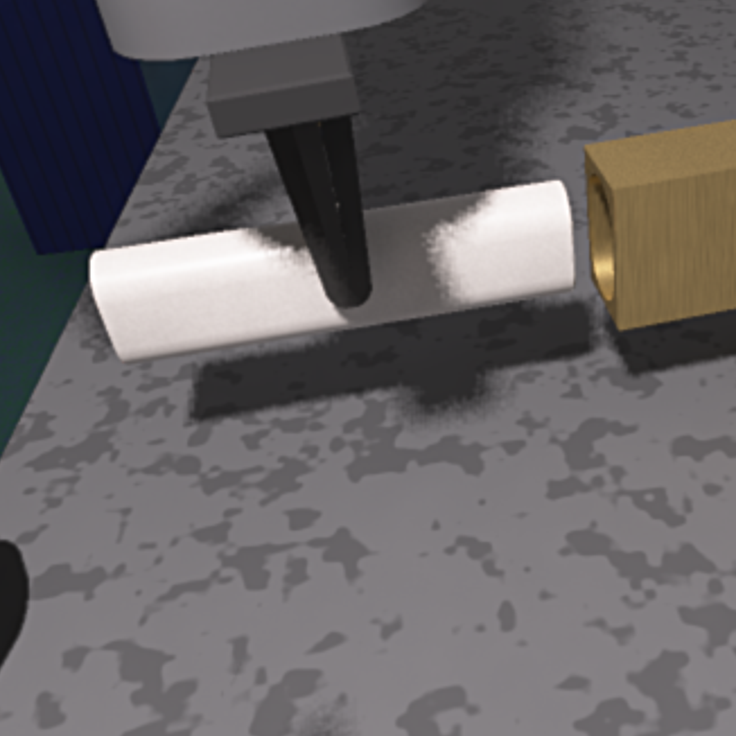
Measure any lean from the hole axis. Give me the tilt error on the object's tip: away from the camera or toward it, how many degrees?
Toward the camera, 2°
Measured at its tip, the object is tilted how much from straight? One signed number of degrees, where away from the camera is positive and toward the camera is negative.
-2°
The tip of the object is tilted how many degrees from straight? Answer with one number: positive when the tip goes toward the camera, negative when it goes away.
+2°
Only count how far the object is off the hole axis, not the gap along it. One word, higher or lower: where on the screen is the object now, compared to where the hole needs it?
higher
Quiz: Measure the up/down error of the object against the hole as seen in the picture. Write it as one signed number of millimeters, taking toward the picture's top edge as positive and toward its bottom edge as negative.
+1.7 mm
